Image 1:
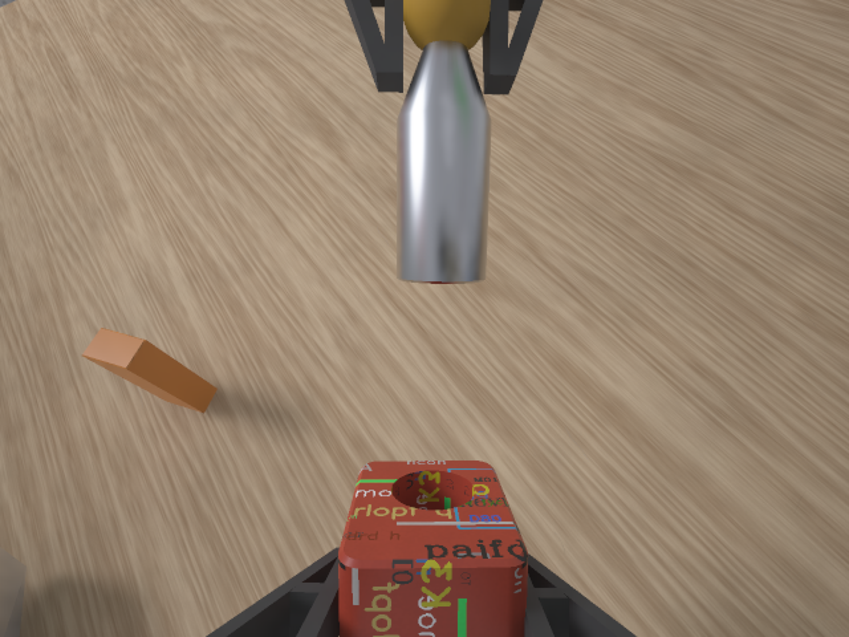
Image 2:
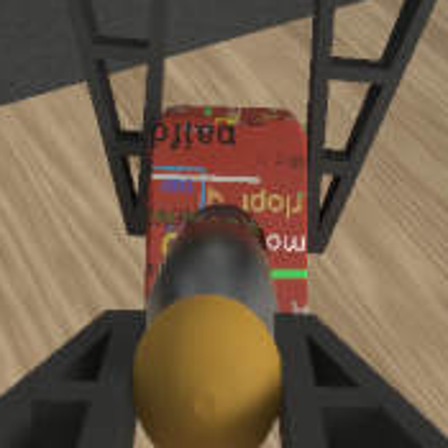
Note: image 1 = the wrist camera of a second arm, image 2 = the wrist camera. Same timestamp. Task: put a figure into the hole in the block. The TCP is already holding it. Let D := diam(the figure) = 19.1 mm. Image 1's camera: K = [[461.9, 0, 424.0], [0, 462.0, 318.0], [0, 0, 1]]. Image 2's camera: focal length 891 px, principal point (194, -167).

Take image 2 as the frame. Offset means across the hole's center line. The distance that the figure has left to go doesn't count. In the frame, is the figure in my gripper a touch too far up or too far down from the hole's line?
up
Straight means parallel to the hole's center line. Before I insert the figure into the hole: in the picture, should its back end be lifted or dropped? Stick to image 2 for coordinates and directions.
Dropped
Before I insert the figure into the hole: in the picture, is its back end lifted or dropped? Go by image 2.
Lifted
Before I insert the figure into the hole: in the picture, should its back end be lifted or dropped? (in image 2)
Dropped
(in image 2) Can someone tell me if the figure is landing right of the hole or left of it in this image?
It's landing left of it.
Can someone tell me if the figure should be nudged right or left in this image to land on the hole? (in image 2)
It should be nudged right.
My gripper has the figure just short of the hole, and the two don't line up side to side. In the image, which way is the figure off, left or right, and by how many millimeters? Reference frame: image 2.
Left, 0.8 mm
